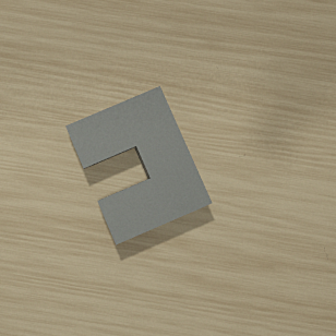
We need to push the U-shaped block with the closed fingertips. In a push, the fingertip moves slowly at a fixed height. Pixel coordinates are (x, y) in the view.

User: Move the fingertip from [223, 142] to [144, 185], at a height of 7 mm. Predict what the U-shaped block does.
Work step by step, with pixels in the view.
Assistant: In the view, it goes mostly left.
The center of mass is at [141, 163].
The push's line passes below the center of mass.
Pushing left, below the center of mass, turns it clockwise.
Answer: It slides, and turns clockwise by about 30° (seen from above).
